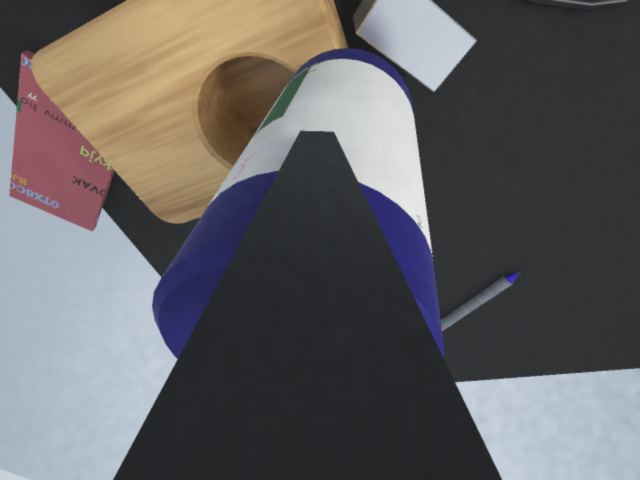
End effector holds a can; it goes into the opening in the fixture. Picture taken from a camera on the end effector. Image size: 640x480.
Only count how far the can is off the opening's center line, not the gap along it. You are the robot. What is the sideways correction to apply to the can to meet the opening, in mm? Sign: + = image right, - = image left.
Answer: -35.2 mm

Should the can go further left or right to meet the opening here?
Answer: left

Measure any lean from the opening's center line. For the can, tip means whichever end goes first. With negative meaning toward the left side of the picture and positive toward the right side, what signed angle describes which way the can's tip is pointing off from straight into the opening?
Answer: +6°

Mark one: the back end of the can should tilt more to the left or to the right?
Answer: right

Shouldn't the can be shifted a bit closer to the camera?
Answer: No
